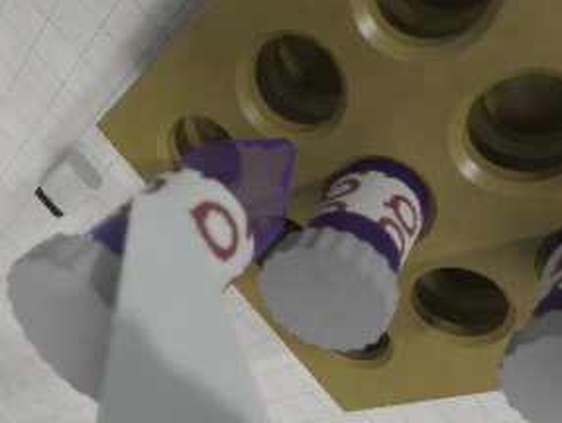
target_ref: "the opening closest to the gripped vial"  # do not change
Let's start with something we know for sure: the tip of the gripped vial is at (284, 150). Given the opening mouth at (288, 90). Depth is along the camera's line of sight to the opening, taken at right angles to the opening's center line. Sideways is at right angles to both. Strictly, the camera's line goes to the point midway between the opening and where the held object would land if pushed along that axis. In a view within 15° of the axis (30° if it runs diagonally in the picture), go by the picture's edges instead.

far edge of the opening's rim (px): (262, 123)
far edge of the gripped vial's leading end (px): (276, 159)
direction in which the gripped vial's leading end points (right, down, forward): [0.60, -0.58, 0.55]
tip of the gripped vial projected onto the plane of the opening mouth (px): (319, 106)
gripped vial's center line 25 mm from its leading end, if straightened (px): (223, 226)
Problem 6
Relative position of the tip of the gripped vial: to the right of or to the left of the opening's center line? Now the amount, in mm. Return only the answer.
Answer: 7.0 mm right
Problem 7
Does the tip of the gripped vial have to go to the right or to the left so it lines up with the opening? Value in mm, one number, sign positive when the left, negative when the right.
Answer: 7.0
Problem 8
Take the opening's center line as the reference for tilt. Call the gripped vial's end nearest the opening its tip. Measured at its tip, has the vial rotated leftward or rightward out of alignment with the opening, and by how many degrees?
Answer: Rightward, 6°
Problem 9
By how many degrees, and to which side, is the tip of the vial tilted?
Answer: 6° to the right
